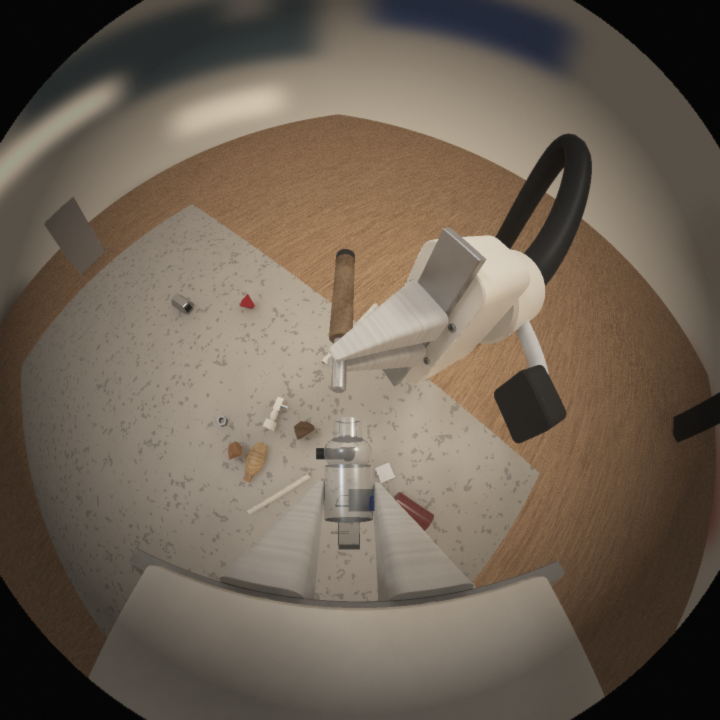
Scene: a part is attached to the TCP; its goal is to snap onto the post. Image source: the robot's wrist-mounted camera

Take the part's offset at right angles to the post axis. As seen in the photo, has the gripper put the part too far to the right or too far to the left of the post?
It has put it too far to the right.

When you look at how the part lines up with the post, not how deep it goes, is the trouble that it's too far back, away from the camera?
No

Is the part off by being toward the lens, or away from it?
Toward the lens, 3 mm.

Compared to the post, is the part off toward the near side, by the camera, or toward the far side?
Toward the near side, 3 mm.
